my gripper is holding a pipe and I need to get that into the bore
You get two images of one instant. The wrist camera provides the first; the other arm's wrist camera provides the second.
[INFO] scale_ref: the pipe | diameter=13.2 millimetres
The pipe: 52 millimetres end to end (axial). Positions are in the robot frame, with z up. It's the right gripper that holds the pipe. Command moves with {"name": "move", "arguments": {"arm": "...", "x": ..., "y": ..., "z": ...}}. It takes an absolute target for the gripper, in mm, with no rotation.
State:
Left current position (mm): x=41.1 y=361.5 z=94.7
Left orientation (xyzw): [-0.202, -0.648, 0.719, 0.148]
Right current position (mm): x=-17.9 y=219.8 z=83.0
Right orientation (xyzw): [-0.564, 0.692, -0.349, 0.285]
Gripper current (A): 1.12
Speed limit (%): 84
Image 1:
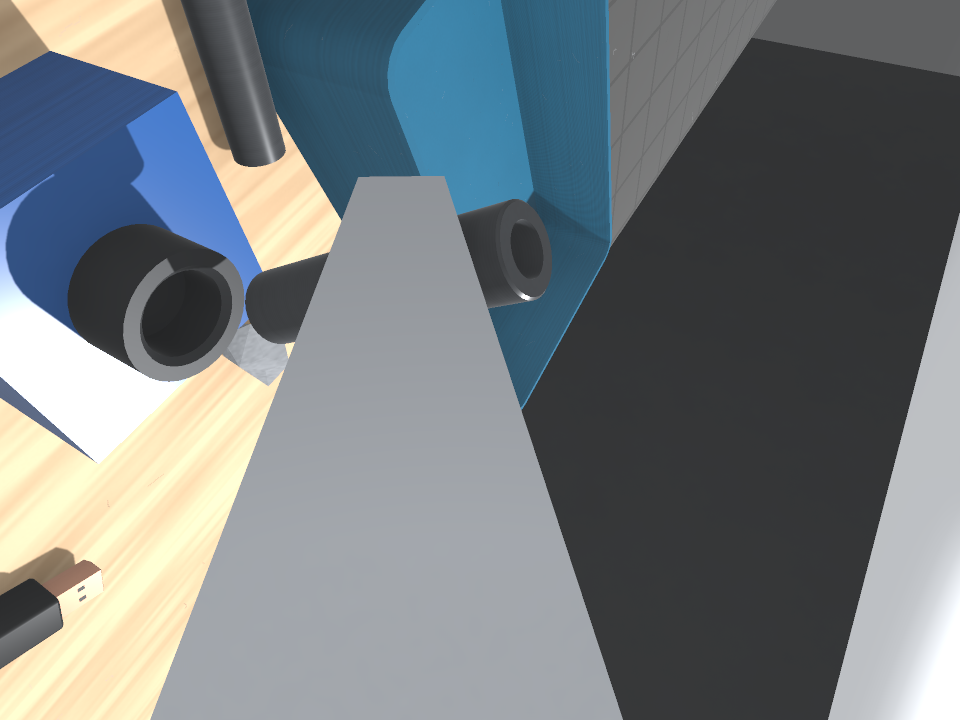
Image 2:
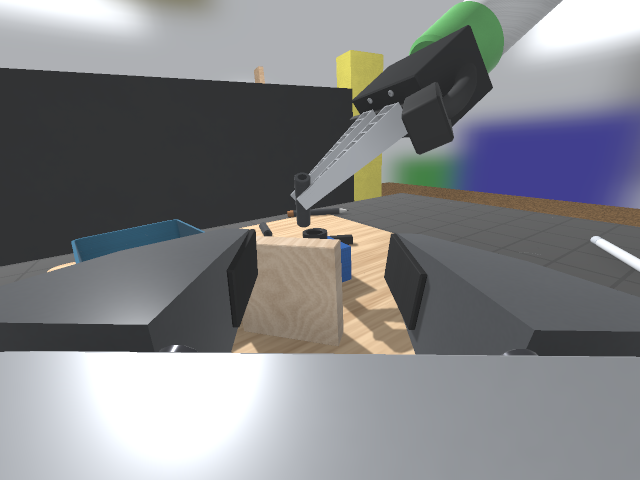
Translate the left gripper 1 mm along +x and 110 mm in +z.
{"name": "move", "arguments": {"arm": "left", "x": 42.1, "y": 361.5, "z": 204.7}}
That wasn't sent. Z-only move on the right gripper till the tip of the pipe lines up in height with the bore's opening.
{"name": "move", "arguments": {"arm": "right", "x": -17.9, "y": 219.8, "z": 72.3}}
